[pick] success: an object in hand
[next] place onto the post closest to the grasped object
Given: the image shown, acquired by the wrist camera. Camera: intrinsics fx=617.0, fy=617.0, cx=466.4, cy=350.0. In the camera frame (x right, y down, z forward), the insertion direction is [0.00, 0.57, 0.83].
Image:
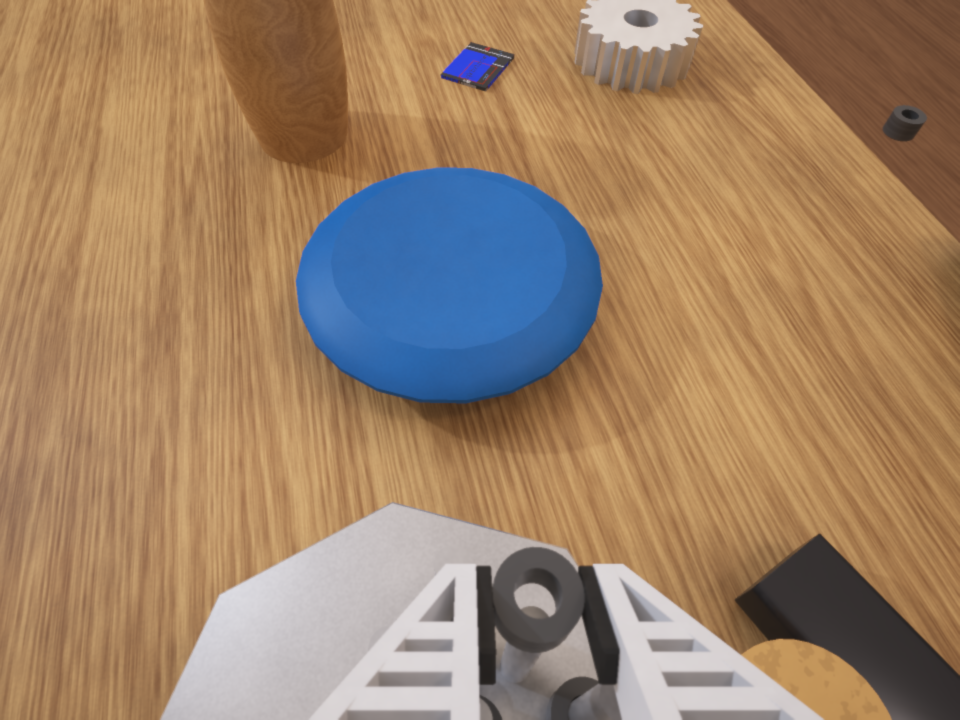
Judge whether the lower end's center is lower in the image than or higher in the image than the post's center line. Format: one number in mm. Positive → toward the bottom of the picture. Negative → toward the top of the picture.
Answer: -3

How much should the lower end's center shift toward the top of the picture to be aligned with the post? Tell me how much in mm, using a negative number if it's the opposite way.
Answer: -3

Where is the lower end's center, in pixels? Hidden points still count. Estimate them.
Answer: [532, 606]

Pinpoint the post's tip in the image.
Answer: [532, 627]

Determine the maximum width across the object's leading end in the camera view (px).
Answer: 91 px

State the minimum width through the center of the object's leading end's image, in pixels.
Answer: 83 px

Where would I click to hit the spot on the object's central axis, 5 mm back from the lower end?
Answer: [535, 599]

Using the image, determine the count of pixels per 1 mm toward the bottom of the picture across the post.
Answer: 7.0

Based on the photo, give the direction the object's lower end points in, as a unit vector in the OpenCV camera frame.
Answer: [0.00, 0.57, 0.83]

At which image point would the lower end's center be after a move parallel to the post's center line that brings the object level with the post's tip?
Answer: [532, 608]

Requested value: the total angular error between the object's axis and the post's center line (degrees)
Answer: 0°

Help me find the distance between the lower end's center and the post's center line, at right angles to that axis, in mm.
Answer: 3 mm
